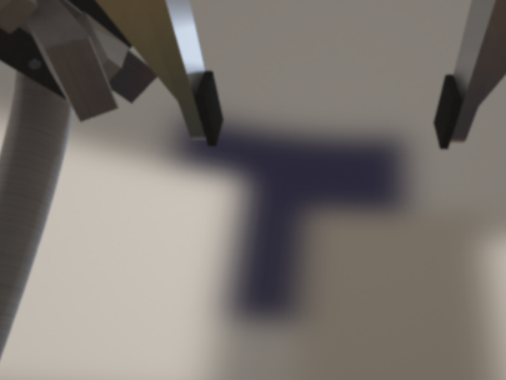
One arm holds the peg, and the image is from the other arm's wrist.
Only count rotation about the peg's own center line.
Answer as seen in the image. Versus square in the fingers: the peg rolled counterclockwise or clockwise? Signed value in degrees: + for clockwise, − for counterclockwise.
+31
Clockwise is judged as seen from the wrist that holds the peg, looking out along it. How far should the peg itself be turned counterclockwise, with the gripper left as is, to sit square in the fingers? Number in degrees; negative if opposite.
-31
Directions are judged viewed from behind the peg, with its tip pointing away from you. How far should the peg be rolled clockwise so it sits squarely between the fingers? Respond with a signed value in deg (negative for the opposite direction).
+31
